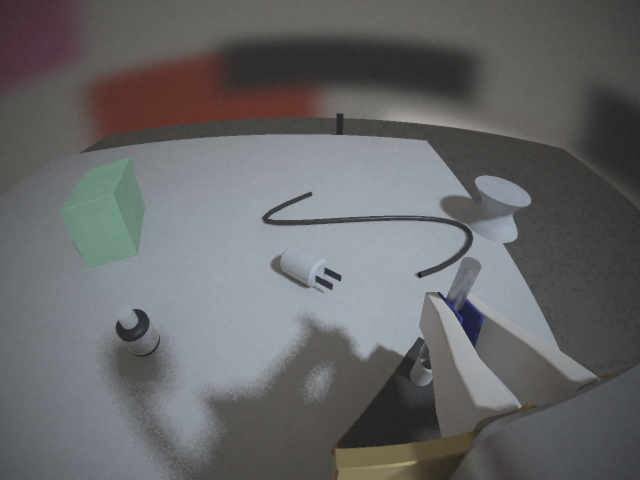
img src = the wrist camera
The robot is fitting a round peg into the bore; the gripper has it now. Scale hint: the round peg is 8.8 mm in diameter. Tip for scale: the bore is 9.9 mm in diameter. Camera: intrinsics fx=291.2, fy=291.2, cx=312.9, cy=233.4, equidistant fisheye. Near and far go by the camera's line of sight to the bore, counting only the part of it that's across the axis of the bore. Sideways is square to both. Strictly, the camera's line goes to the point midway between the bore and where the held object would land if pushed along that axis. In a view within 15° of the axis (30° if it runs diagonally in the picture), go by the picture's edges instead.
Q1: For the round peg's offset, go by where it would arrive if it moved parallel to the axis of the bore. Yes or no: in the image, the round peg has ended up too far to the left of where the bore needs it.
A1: Yes
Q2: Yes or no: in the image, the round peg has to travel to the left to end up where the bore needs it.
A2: No
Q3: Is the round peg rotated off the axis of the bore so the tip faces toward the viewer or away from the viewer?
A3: Toward
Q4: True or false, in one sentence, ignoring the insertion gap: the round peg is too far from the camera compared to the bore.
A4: True, it is too far from the camera.
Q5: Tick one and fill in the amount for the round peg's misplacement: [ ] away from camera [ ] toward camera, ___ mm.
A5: Away from camera, 3.2 mm
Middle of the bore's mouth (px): (430, 361)
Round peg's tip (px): (427, 353)
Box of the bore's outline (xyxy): [421, 353, 438, 368]
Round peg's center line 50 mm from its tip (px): (460, 289)
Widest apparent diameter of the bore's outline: 17 px
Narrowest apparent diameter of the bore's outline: 15 px
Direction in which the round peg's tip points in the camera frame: [-0.03, 0.83, 0.56]
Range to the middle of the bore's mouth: 16.7 cm
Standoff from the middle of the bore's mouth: 0.4 mm
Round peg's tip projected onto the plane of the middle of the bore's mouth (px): (426, 353)
